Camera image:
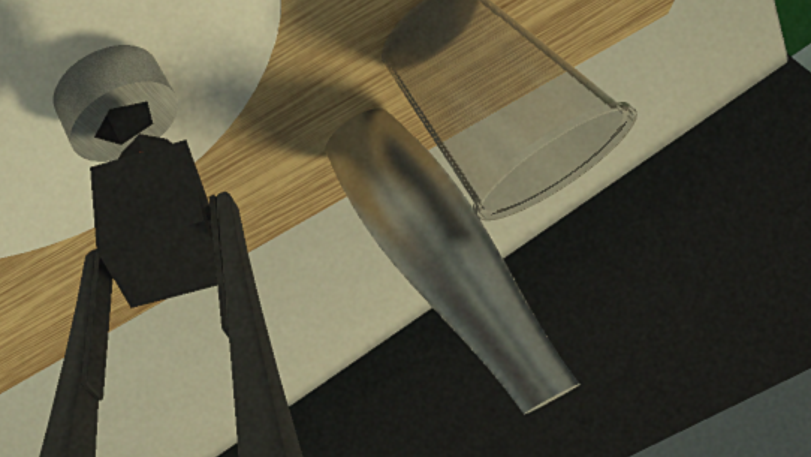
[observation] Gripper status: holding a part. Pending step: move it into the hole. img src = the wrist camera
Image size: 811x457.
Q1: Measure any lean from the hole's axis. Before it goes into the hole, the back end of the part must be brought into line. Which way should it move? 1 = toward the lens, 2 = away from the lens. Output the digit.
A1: 2

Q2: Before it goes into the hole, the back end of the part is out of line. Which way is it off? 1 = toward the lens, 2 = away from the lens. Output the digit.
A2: 1

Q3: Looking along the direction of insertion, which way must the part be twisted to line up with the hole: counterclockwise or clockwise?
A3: counterclockwise

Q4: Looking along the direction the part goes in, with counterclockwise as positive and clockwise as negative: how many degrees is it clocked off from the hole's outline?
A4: -13°

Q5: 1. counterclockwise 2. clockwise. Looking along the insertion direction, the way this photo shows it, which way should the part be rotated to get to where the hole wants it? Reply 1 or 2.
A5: 1

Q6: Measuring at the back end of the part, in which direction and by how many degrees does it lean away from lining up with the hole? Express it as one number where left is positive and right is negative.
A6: +13°

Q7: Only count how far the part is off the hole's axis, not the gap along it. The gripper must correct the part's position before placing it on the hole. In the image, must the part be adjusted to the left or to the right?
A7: To the left

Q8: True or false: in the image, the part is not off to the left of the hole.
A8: True

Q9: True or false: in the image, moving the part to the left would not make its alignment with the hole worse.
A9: True

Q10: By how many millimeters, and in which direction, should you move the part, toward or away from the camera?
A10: 1.5 mm toward the camera
